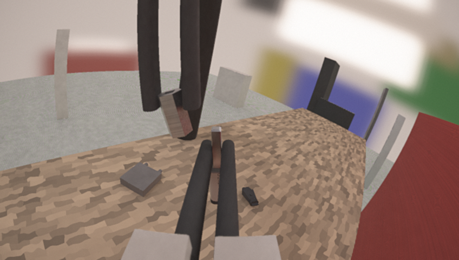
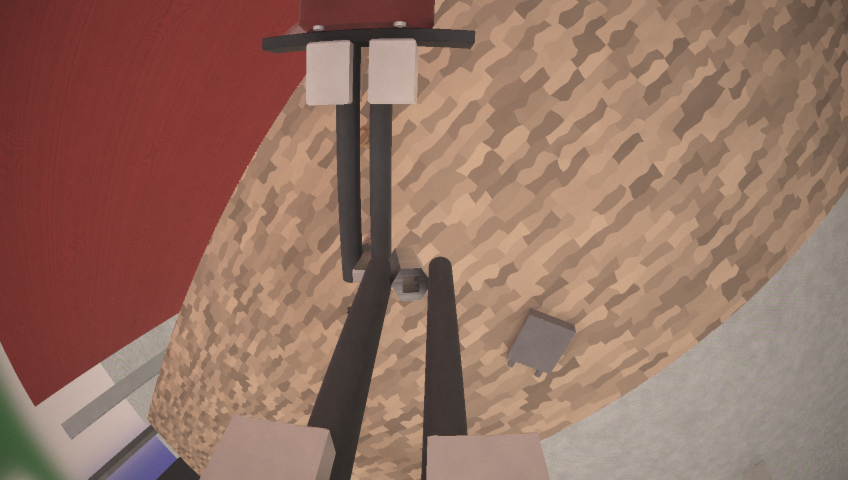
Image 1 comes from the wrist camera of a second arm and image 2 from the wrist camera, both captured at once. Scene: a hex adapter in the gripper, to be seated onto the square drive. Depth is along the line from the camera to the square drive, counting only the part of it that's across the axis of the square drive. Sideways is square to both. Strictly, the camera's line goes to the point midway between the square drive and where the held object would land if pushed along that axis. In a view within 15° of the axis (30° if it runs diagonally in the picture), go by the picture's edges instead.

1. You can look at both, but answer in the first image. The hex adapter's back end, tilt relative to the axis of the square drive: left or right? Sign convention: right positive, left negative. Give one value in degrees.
-10
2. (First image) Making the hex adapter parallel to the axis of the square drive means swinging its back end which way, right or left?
Right
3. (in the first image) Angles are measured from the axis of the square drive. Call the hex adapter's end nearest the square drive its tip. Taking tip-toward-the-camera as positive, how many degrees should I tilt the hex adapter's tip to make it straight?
-2 degrees
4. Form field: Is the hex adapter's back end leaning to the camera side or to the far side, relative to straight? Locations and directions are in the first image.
The back end leans 2° to the far side.
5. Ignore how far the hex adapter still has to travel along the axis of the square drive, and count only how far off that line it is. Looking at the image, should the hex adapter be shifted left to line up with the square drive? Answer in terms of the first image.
No
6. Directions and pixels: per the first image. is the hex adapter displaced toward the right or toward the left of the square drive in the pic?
toward the left
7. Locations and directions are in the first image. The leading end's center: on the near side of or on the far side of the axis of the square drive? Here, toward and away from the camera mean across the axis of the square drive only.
Near side
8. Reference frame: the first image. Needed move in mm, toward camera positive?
-5 mm
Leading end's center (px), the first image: x=181, y=132
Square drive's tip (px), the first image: x=216, y=127
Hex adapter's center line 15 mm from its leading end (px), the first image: x=174, y=110
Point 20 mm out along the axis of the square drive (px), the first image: x=215, y=98
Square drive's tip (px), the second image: x=358, y=277
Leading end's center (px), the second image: x=403, y=261
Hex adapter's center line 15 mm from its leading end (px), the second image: x=407, y=274
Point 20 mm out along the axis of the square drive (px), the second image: x=349, y=295
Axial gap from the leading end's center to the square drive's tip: 1 mm
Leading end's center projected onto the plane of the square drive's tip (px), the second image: x=404, y=260
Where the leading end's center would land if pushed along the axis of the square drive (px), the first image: x=181, y=134
